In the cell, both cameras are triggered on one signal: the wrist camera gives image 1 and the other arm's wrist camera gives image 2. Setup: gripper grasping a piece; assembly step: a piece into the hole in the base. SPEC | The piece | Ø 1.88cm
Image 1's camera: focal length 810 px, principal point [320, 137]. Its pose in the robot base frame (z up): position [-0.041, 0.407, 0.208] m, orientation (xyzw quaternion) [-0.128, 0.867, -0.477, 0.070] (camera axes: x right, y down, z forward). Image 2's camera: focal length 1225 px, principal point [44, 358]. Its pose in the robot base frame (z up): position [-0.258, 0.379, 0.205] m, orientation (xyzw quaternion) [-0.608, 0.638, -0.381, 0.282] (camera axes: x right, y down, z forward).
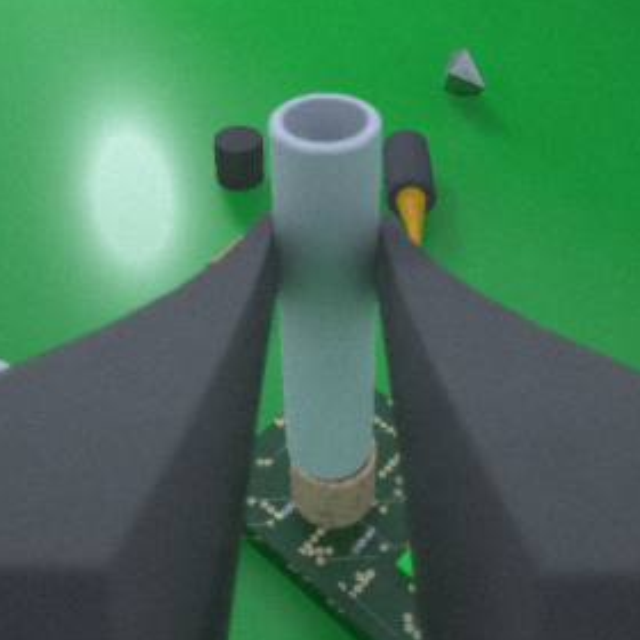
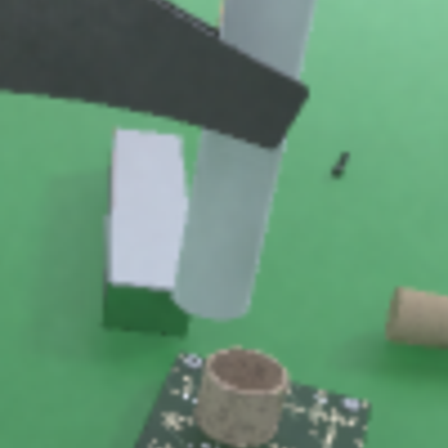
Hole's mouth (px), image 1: [333, 448]
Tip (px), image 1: [329, 441]
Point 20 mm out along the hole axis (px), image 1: [334, 394]
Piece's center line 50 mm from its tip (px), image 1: [327, 268]
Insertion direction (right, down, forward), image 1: [0.00, 0.85, 0.53]
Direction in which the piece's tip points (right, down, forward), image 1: [0.01, 0.85, 0.53]
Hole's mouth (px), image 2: [247, 370]
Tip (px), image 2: [210, 299]
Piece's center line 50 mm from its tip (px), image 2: [249, 104]
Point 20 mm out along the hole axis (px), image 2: [263, 304]
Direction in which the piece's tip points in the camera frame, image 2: [-0.10, 0.84, 0.54]
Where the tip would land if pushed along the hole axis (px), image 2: [194, 375]
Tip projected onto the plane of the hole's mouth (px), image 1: [328, 503]
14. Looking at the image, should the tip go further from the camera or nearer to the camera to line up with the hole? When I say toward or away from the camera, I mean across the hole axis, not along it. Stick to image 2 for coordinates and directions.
Further
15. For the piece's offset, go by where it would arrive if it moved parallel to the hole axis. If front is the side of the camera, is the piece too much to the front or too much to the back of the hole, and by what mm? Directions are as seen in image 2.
Too much to the front, 7.8 mm.
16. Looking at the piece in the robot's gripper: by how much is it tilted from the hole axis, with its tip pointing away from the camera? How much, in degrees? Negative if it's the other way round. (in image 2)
-0.8
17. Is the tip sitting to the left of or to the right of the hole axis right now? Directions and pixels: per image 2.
Left
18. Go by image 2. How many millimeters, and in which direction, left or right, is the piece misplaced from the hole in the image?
12.7 mm, left
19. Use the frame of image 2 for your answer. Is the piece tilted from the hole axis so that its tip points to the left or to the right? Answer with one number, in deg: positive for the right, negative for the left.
0.4
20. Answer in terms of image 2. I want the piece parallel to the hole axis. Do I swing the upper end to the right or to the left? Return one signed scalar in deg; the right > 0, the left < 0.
0.4
